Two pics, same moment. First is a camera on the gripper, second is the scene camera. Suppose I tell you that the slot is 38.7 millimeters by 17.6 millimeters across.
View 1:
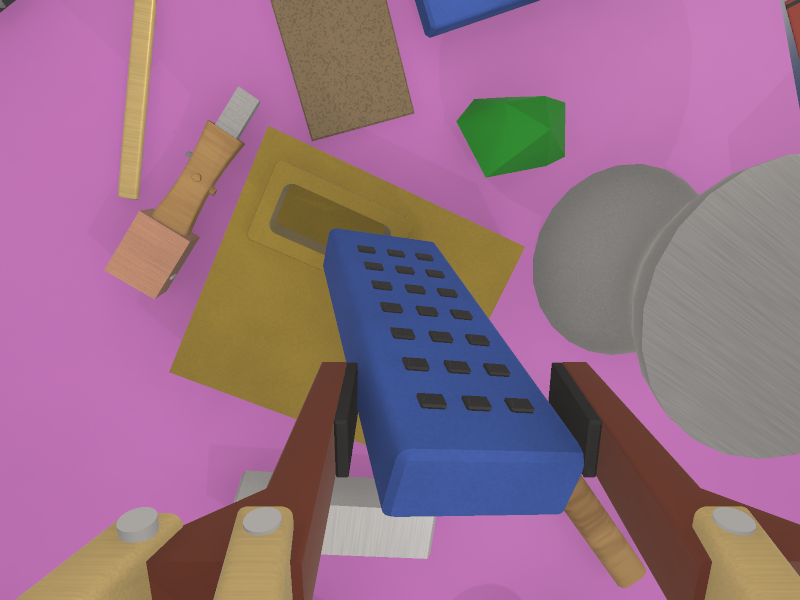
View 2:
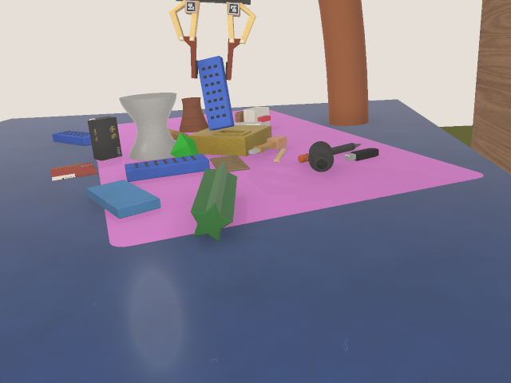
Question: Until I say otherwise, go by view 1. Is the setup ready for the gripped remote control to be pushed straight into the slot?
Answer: Not yet. Tilt the gripped remote control's back end 7° left and 15° up in the image, pivoting on its tip. Twist it 14° clockwise, as seen from its back end. Shift the gripped remote control 16 mm left and 8 mm up in the image. Then slide it straight in.

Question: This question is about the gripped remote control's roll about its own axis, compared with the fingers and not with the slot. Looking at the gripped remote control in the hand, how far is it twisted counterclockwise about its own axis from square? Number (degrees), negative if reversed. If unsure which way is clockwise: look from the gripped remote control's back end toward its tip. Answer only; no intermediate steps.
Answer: -13
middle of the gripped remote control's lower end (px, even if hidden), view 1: [379, 255]
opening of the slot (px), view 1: [331, 229]
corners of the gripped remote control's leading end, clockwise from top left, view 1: [332, 230], [431, 244], [422, 277], [326, 266]
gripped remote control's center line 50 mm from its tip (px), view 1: [416, 332]
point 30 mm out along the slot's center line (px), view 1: [329, 240]
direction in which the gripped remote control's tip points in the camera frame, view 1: [-0.22, -0.46, 0.86]
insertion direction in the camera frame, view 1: [-0.11, -0.22, 0.97]
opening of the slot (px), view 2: [232, 131]
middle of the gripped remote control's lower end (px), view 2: [221, 128]
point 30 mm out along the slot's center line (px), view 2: [230, 111]
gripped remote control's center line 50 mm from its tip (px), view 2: [215, 94]
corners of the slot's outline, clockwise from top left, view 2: [217, 132], [223, 130], [246, 130], [241, 133]
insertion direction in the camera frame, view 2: [0.06, 0.95, 0.30]
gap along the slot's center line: 4 mm
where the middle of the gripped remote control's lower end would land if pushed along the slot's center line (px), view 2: [222, 131]
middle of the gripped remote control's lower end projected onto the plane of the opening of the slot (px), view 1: [378, 253]

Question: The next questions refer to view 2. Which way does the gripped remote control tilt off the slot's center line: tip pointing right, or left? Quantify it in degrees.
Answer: right, 5°

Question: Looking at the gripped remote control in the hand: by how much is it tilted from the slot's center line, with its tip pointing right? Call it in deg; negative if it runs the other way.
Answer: 5
